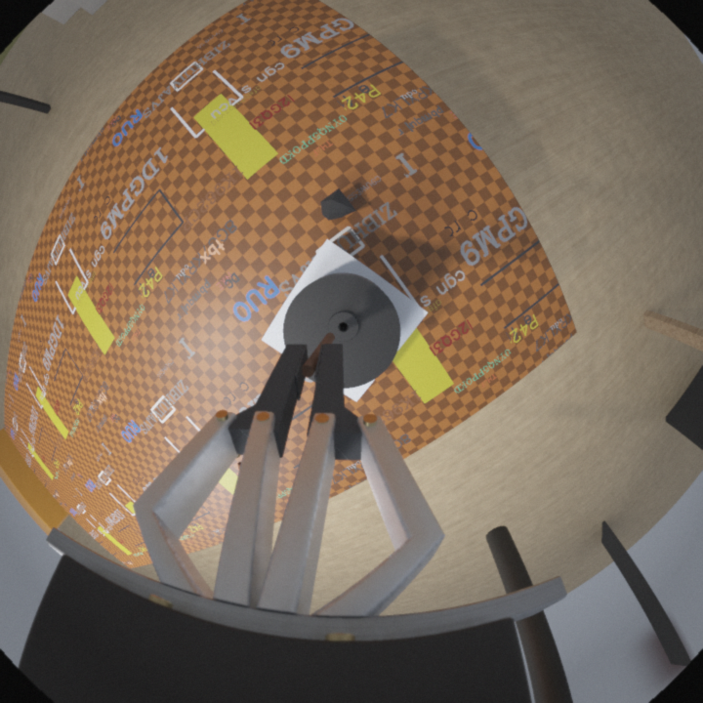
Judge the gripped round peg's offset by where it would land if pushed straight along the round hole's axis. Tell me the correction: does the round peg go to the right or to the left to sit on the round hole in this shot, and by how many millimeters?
To the right, 8.1 millimeters
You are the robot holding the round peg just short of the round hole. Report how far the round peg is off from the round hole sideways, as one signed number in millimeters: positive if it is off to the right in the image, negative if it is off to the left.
-8.1 mm
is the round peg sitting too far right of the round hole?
no
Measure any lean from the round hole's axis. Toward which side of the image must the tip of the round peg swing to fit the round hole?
Left
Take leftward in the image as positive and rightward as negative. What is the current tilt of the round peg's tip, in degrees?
-6.0°
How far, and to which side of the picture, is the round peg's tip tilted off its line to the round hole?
6.0° to the right
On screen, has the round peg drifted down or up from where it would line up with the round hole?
Down
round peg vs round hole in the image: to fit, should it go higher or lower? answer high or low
high
